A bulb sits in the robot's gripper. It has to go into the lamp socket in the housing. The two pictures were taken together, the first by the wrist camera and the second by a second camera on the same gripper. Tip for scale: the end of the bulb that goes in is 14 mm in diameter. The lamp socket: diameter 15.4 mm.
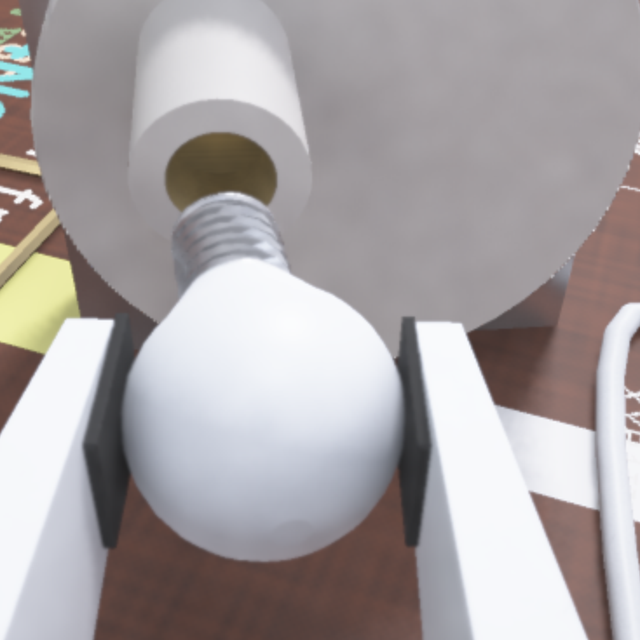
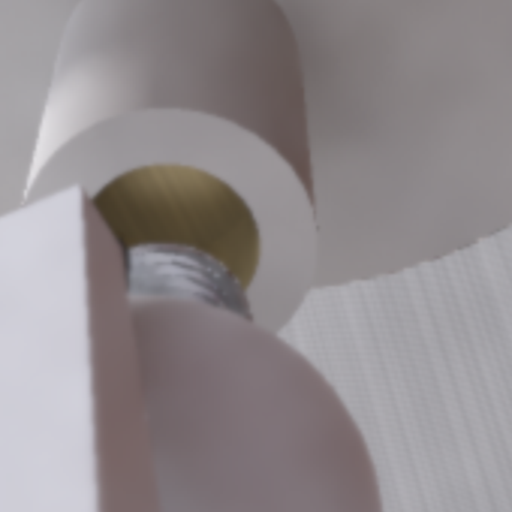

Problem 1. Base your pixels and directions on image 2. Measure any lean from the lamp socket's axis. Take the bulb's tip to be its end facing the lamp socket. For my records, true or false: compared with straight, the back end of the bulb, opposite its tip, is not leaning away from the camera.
True
